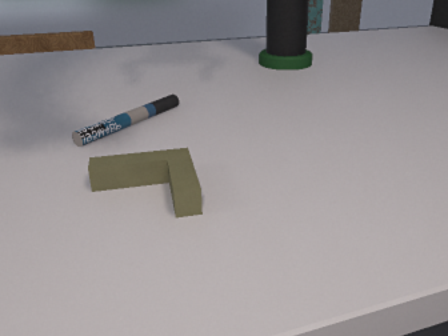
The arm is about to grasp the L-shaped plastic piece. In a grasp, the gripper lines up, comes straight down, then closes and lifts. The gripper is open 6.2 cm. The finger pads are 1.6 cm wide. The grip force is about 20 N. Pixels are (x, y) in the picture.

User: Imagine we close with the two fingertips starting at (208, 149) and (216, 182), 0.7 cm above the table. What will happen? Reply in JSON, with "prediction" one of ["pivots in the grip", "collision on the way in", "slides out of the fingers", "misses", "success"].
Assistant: {"prediction": "misses"}
